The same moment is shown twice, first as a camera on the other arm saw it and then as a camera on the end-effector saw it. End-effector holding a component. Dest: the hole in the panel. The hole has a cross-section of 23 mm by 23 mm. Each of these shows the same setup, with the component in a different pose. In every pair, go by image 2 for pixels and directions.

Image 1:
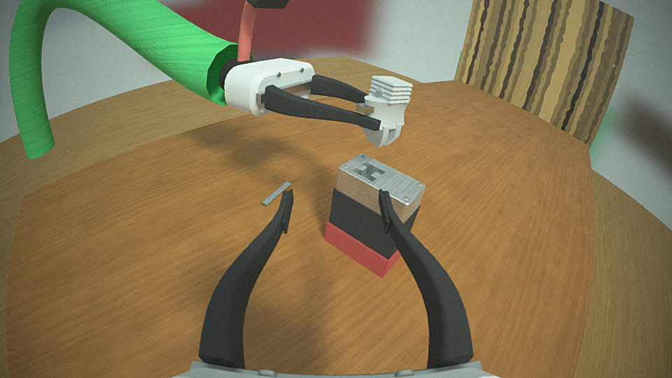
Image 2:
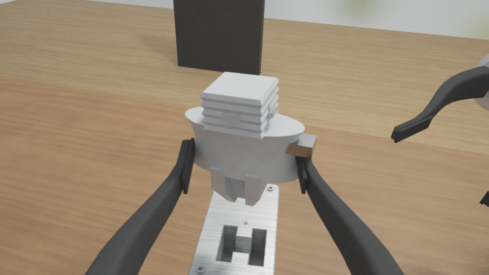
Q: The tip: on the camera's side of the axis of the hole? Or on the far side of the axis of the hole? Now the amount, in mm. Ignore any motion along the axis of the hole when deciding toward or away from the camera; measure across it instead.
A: far side, 3.4 mm
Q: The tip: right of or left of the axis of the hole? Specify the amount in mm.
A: right, 0.1 mm
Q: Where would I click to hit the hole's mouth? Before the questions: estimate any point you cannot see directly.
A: (242, 244)
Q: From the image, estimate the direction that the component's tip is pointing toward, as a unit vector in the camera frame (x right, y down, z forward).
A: [0.03, 0.85, 0.53]

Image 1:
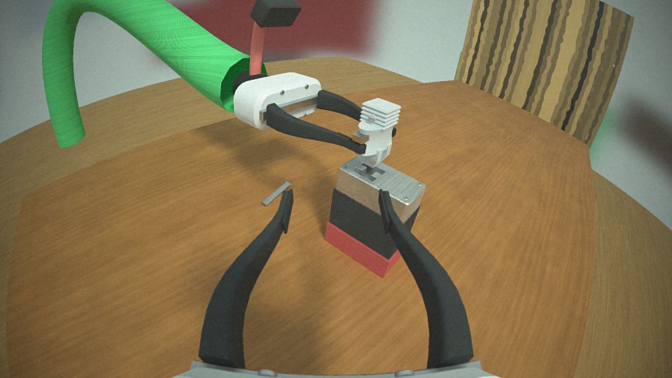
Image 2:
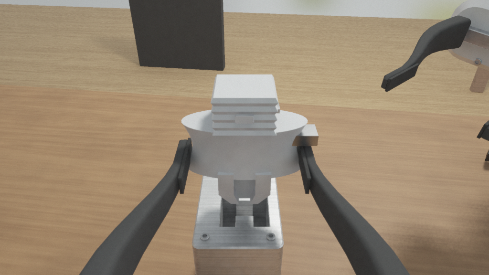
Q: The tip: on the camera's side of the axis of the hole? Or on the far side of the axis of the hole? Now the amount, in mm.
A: 0.0 mm
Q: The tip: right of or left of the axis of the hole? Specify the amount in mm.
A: 0.0 mm
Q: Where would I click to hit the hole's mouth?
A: (244, 208)
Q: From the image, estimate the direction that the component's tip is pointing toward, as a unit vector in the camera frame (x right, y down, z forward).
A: [0.00, 0.84, 0.54]

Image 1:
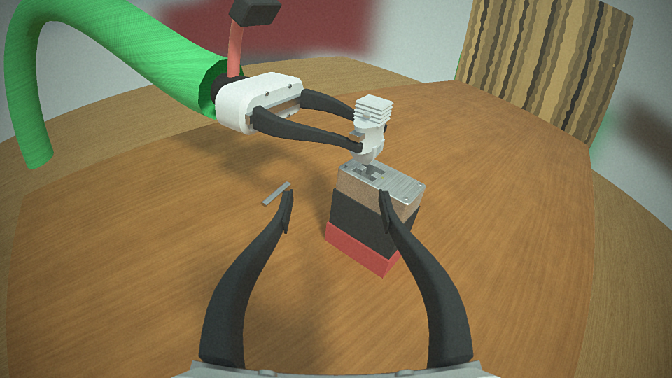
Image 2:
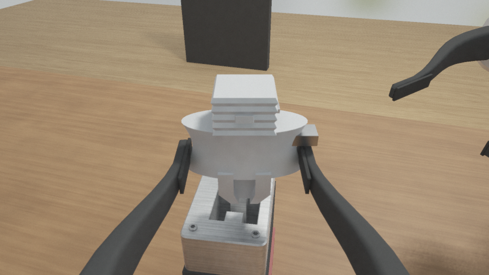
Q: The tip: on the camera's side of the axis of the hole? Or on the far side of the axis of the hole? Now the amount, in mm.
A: camera's side, 5.0 mm
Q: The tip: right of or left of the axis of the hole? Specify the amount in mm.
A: right, 3.9 mm
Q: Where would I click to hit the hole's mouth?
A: (236, 204)
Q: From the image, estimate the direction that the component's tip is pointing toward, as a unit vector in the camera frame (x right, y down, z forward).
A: [0.00, 0.84, 0.54]
